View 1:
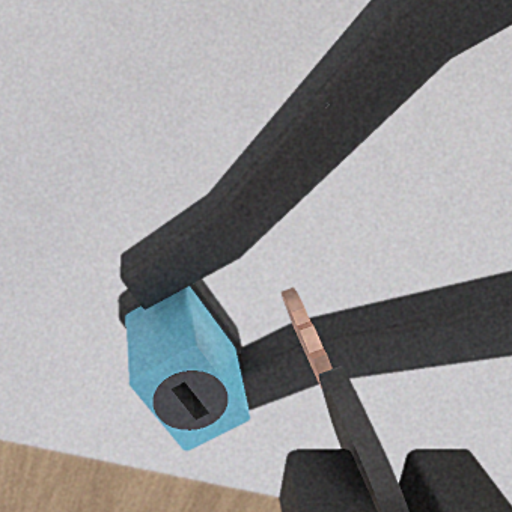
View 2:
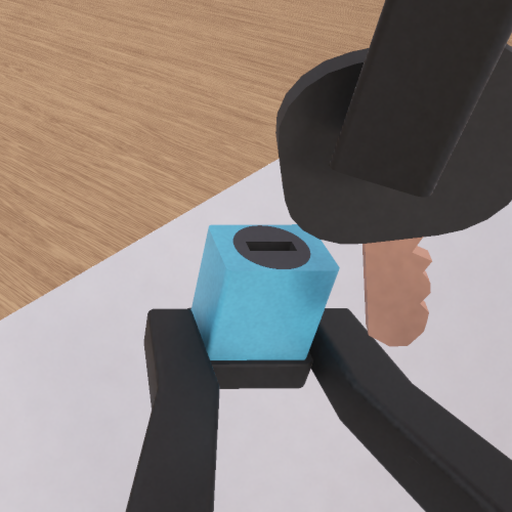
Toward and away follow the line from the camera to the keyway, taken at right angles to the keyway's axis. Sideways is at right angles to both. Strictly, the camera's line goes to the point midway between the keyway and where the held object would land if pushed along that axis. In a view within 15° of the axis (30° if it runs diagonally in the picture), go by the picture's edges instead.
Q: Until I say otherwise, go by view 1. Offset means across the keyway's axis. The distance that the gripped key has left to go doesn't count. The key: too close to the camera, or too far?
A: Too close

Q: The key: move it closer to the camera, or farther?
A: Farther

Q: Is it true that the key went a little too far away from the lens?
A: No

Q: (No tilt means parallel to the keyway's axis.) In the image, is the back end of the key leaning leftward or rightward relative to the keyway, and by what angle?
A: Rightward, 7°

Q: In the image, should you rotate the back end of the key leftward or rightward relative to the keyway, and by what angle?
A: Leftward, 7°

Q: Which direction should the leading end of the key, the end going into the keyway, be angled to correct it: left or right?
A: right

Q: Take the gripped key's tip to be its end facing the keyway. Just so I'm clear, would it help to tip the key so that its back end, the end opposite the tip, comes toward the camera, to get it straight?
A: Yes

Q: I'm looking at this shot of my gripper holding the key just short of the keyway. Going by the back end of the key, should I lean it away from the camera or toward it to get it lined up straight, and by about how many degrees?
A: Toward the camera, 18°

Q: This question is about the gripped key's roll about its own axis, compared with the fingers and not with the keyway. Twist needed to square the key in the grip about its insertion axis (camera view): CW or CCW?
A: CW

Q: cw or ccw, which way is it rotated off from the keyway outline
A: cw

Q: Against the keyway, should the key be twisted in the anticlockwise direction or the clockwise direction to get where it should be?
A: anticlockwise

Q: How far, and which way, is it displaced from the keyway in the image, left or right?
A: 21.3 mm right

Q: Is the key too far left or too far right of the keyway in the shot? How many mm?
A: Right, 21.3 mm
